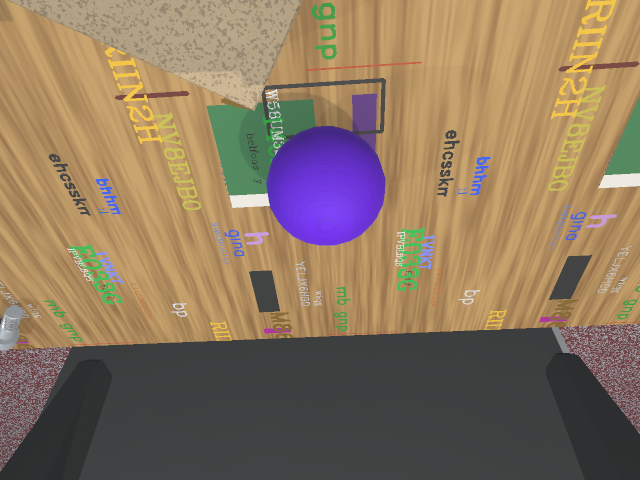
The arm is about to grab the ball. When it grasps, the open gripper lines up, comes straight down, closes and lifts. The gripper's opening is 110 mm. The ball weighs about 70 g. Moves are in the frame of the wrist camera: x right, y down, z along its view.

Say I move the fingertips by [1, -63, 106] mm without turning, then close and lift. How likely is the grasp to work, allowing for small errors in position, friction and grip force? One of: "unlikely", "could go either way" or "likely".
likely
